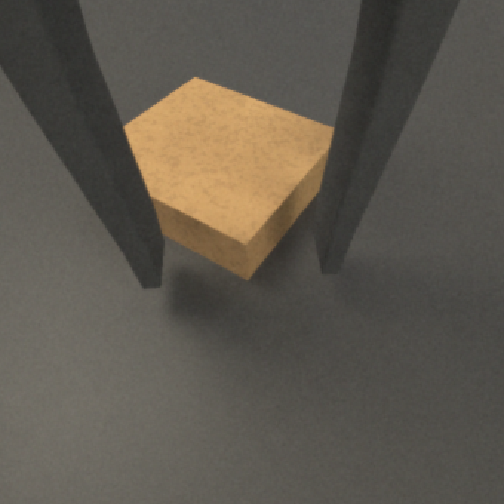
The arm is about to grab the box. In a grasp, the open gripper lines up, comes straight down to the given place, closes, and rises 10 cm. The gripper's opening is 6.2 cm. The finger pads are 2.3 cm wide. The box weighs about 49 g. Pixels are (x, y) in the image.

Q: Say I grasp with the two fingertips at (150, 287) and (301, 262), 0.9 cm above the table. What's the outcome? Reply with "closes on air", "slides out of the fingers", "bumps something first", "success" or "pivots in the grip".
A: slides out of the fingers
